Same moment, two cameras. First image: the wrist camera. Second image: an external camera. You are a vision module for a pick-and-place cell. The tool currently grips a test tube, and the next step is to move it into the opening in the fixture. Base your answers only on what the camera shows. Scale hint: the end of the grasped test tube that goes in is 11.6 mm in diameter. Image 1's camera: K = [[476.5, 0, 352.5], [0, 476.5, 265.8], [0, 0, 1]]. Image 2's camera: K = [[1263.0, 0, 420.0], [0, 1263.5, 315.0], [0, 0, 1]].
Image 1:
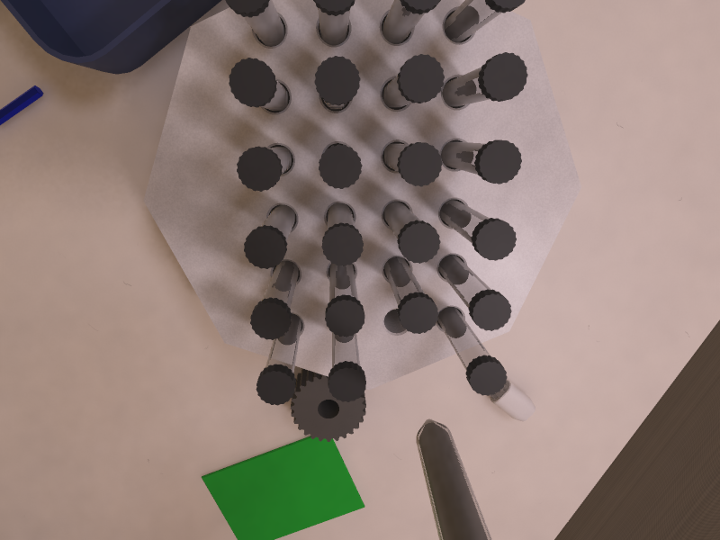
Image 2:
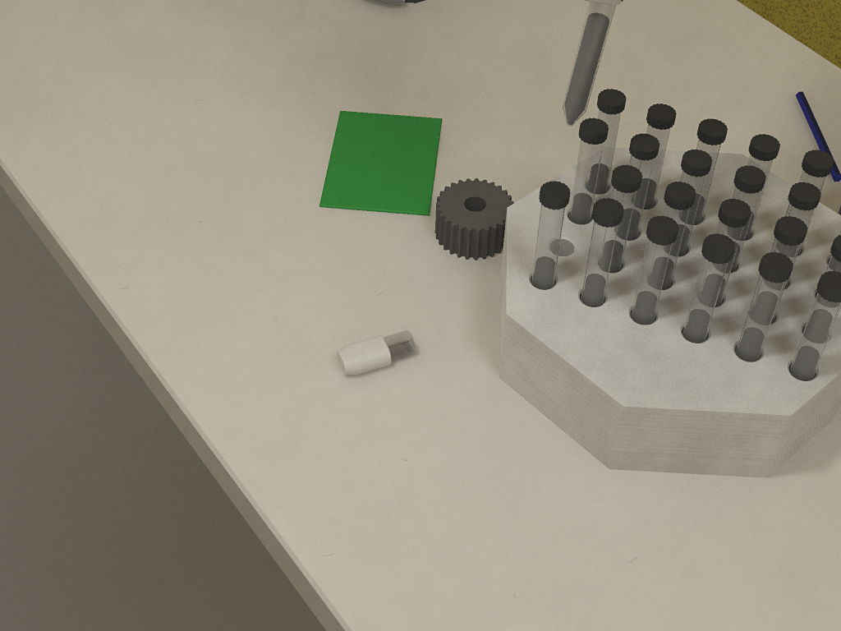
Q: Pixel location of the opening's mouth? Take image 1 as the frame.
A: (397, 321)
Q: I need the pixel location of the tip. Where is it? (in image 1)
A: (429, 422)
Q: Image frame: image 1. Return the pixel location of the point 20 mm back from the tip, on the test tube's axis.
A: (439, 455)
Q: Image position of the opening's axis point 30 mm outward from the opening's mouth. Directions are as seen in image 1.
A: (406, 347)
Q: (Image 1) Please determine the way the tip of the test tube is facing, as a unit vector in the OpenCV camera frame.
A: [0.00, -0.17, 0.98]
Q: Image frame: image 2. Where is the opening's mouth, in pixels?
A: (562, 246)
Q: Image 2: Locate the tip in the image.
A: (569, 124)
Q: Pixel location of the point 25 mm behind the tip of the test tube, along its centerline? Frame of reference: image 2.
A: (581, 82)
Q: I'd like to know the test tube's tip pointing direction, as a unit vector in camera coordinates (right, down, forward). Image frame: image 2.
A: [-0.13, 0.67, 0.73]
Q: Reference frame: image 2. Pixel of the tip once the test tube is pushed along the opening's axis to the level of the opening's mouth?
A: (553, 244)
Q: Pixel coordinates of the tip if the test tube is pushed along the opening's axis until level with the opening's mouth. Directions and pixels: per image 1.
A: (398, 331)
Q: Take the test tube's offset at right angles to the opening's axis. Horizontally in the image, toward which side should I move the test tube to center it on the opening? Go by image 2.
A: The right.
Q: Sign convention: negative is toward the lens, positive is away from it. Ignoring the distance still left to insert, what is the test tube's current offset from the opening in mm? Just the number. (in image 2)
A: 1
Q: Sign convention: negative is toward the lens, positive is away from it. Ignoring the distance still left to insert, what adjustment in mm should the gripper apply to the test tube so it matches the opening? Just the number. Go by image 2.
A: -1
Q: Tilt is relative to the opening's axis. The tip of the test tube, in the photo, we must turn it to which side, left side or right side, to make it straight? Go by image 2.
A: right
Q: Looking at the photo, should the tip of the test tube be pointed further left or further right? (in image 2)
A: It should be pointed further right.
